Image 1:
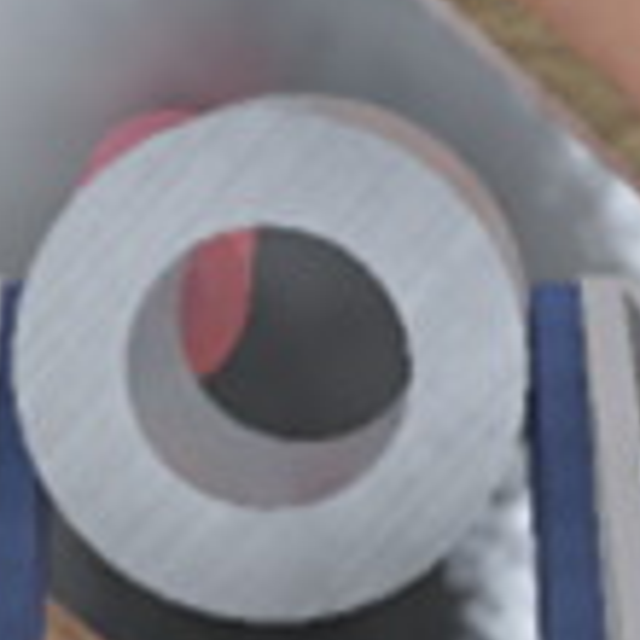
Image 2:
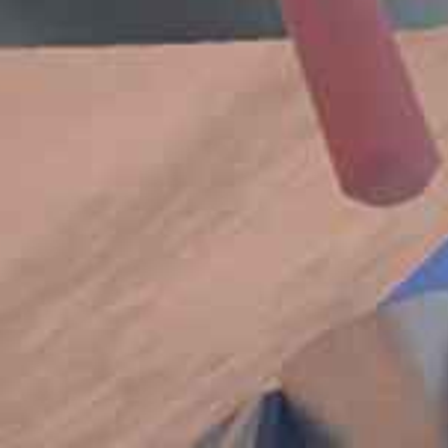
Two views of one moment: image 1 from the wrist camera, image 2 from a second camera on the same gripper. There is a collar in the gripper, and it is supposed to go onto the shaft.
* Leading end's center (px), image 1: x=303, y=318
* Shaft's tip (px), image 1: x=141, y=301
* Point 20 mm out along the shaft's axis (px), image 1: x=113, y=405
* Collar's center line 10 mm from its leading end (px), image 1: x=280, y=351
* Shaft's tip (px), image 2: x=397, y=192
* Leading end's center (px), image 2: x=372, y=338
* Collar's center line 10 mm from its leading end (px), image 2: x=417, y=429
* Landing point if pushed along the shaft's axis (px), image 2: x=335, y=229
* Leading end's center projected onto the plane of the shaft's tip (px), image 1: x=301, y=262

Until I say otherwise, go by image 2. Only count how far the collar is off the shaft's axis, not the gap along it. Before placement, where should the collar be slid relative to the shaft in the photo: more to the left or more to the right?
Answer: It should be slid more to the right.

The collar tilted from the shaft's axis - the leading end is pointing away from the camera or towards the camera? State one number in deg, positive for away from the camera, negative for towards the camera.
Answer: -3

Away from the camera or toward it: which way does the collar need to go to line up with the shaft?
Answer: toward

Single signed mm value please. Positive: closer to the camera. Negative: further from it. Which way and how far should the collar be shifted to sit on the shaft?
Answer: 4

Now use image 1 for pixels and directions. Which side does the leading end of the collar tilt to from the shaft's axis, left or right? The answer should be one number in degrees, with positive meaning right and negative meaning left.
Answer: +5

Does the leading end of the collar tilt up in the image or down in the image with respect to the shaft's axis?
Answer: Down

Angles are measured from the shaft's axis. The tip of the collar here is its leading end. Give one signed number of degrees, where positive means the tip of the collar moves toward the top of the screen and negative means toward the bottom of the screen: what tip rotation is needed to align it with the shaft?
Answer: 5
